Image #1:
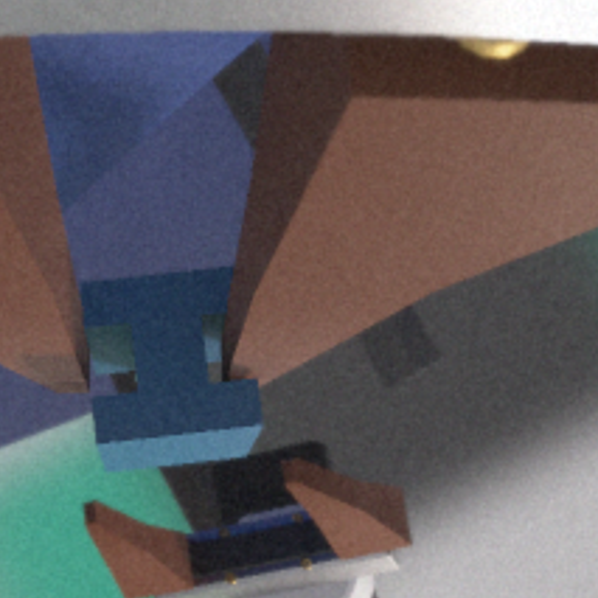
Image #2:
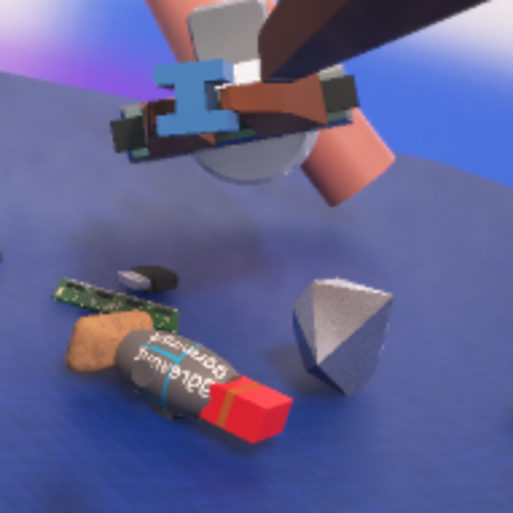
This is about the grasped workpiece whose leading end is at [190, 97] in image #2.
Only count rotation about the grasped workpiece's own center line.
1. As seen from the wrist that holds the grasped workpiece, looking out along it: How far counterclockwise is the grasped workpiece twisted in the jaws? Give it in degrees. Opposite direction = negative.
6
